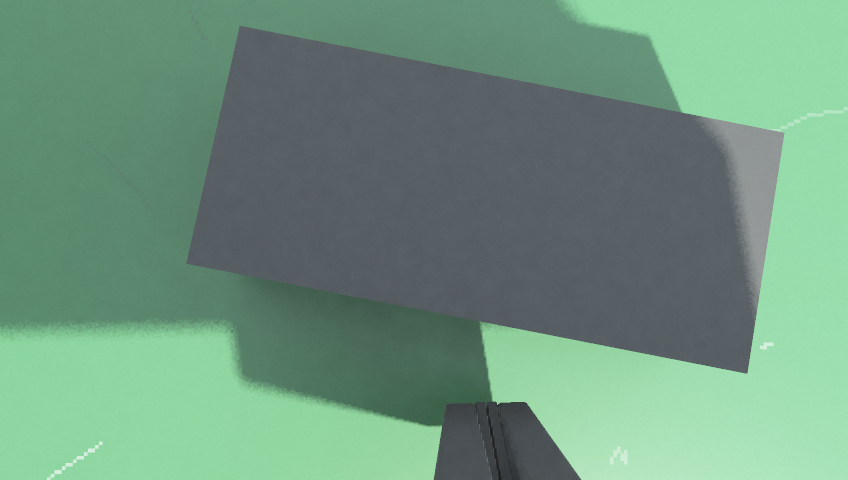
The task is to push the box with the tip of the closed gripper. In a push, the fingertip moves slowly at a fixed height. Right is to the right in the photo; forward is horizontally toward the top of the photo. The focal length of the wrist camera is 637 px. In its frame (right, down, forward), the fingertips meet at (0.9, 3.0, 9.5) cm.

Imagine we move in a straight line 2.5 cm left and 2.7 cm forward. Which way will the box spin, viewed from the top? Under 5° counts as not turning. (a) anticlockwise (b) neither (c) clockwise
c

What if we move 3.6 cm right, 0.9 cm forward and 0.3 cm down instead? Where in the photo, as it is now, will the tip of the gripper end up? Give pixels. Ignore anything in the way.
(715, 374)
